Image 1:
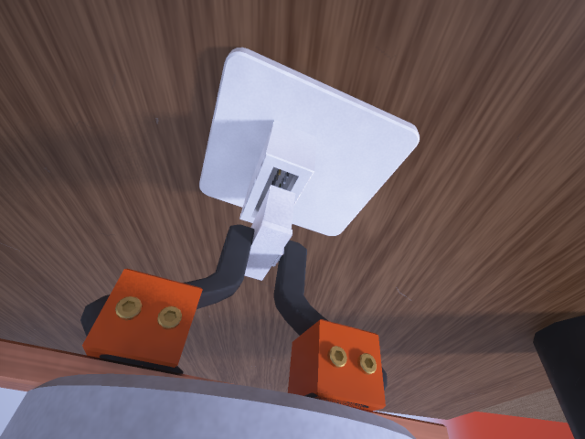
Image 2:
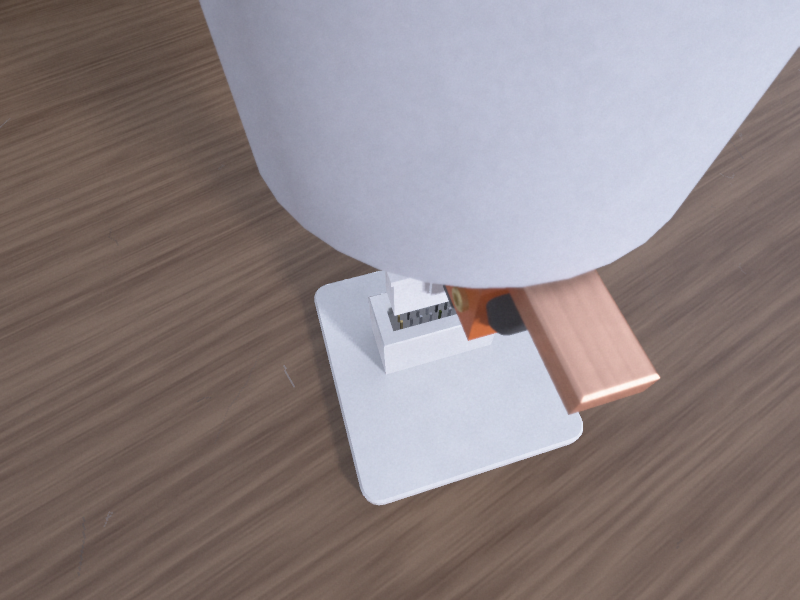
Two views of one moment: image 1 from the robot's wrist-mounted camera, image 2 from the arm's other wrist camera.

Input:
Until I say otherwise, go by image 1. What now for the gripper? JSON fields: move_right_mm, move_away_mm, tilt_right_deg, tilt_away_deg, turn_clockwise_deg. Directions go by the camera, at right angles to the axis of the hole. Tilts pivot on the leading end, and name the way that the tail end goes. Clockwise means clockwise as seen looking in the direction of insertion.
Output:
{"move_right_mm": 0.0, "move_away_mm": 0.2, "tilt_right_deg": 0, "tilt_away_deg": 0, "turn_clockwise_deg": 0}
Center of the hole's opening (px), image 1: [273, 198]
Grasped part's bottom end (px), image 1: [270, 214]
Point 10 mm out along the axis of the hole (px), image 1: [269, 218]
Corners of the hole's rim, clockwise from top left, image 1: [273, 166], [299, 176], [272, 223], [251, 216]
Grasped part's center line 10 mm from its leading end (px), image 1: [265, 236]
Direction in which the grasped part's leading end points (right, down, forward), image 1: [0.09, -0.74, 0.66]
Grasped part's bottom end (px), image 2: [436, 290]
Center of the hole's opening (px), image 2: [434, 305]
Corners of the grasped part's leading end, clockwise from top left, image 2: [385, 290], [476, 267], [487, 291], [394, 316]
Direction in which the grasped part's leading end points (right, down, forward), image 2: [0.00, 0.50, 0.87]
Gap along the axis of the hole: 8.3 mm
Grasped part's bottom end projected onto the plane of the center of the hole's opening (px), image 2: [434, 305]
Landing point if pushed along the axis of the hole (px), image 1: [273, 197]
